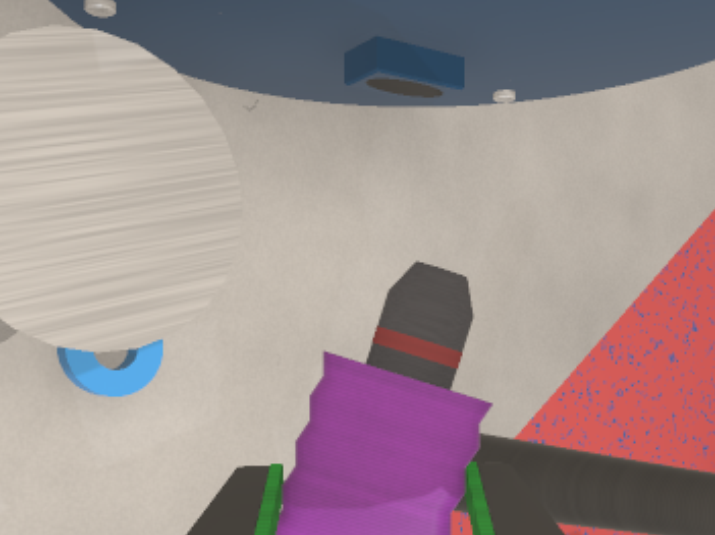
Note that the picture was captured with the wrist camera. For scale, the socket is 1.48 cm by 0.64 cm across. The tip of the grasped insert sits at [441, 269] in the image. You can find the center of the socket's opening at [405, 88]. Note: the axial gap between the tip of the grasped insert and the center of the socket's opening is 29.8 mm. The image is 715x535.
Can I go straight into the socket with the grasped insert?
No. Swing the grasped insert's back end 18 degrees right, pivoting on its tip. Twist it 35 degrees clockwise, as seen from its back end. Move the grasped insert 5 mm left and 10 mm away from the camera. Then push it straight in.
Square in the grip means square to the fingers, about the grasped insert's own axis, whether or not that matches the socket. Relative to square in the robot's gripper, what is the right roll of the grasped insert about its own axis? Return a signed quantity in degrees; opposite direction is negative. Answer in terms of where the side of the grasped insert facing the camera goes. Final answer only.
0
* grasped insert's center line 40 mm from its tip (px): [362, 521]
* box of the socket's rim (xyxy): [365, 78, 443, 97]
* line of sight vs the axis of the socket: 73 degrees
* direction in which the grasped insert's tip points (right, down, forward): [0.30, -0.95, -0.05]
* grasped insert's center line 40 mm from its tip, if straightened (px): [444, 532]
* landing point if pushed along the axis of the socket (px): [440, 67]
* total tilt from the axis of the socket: 18 degrees
